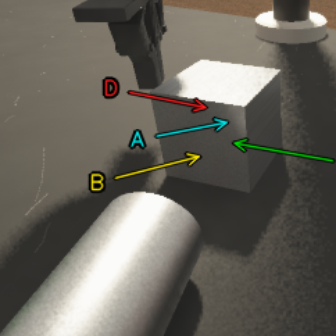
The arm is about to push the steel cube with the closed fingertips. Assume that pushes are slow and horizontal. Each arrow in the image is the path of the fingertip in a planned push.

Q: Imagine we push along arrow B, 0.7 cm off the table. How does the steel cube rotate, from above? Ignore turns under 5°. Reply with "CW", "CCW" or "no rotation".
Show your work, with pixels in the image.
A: The push goes from (115, 178) to (198, 156).
In the image, it goes mostly right.
The center of mass is at (224, 122). Projected to the push's height, it's at (226, 149).
The push's line passes through the center of mass.
Pushing right, through the center of mass, slides it with almost no turn.
Answer: no rotation
